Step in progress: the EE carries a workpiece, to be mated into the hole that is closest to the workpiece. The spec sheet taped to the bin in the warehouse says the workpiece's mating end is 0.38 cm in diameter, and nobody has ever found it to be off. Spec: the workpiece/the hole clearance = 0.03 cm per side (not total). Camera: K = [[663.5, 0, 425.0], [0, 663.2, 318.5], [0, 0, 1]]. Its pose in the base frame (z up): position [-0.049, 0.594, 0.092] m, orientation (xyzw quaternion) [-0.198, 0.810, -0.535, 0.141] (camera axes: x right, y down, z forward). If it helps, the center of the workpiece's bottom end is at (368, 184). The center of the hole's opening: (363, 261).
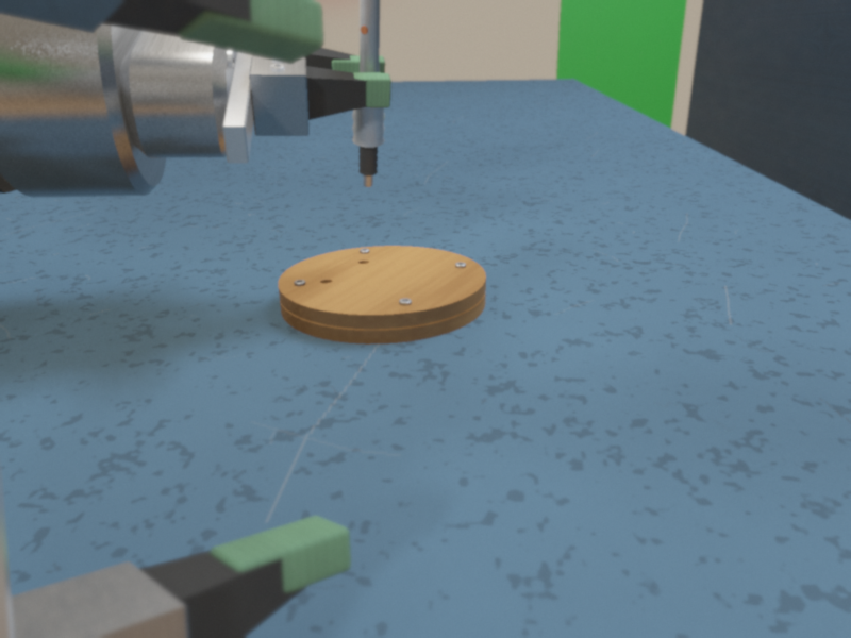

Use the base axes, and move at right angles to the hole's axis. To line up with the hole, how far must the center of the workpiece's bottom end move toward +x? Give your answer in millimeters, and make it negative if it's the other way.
2.6
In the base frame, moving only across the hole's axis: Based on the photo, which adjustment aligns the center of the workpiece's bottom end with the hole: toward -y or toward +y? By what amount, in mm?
+y, 1.9 mm
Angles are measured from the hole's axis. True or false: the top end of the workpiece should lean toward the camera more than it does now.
False
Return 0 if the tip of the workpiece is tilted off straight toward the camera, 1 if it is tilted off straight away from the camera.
1
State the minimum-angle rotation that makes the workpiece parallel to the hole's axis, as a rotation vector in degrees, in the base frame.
[12, 12, 0]
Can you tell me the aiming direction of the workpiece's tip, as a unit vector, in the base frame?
[0.20, -0.20, -0.96]
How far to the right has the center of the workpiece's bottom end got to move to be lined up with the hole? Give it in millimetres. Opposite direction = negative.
-3.2
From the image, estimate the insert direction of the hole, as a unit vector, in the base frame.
[0.00, 0.00, -1.00]
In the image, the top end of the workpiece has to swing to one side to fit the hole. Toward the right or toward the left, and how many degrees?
Toward the left, 3°
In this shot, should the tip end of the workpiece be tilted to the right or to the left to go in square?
It should be tilted to the right.
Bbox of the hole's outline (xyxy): [358, 260, 369, 263]
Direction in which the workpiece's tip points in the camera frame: [-0.06, 0.78, 0.63]
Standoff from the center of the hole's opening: 30.5 mm
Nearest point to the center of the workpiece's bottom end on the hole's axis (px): (359, 185)
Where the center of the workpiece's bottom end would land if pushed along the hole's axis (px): (371, 261)
